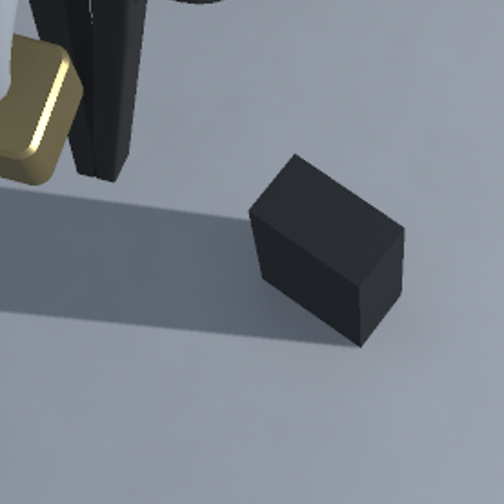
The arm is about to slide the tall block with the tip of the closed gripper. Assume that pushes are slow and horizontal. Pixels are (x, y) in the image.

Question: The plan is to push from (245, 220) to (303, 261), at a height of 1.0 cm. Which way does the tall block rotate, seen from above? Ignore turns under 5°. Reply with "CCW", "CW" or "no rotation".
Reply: no rotation
